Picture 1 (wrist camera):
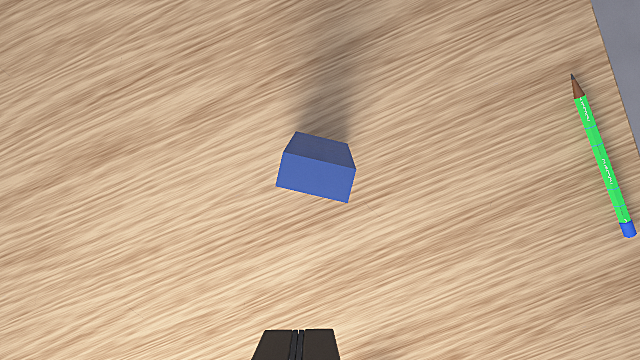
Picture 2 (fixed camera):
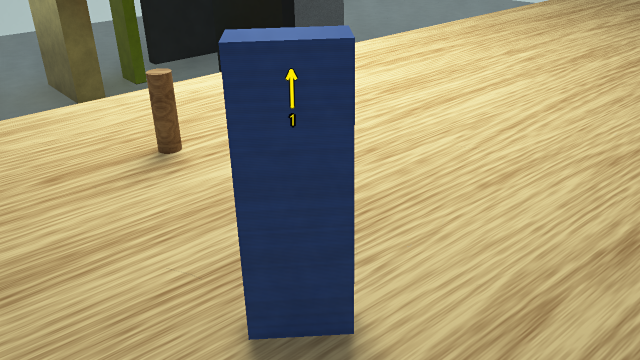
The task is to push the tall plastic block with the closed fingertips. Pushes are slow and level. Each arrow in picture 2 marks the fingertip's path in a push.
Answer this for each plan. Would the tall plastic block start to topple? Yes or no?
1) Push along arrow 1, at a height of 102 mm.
Yes
